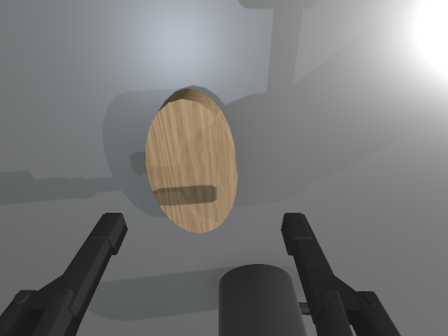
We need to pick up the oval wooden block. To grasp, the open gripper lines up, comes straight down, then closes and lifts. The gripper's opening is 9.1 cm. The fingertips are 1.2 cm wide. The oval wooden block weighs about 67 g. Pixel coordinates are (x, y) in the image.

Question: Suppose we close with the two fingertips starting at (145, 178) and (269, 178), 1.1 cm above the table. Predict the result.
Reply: It's held firmly, and lifts cleanly.
